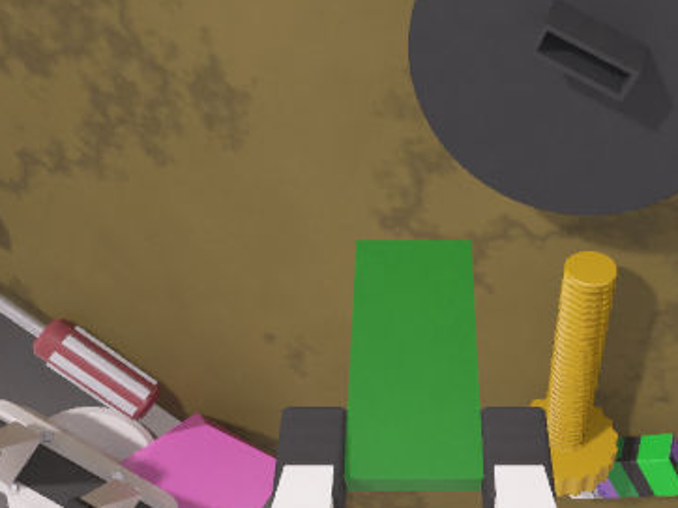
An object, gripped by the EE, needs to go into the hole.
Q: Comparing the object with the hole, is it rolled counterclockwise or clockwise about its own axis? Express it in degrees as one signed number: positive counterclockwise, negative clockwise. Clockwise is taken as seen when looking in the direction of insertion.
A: 18

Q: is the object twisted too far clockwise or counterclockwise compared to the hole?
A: counterclockwise

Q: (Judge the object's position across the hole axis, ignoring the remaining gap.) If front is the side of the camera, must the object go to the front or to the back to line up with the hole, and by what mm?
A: To the front, 11 mm.

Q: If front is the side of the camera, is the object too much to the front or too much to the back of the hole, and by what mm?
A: Too much to the back, 11 mm.

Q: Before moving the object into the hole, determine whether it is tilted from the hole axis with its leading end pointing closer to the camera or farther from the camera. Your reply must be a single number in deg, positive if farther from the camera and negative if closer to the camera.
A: -4

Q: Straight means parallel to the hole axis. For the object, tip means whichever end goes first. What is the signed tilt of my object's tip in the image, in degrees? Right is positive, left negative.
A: -21°
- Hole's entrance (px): [583, 63]
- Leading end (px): [413, 247]
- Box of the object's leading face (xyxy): [356, 238, 471, 256]
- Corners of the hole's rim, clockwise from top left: [547, 30], [631, 74], [619, 94], [536, 51]
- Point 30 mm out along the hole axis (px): [554, 137]
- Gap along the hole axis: 62 mm
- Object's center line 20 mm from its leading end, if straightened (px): [372, 326]
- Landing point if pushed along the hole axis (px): [503, 75]
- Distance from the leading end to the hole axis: 18 mm
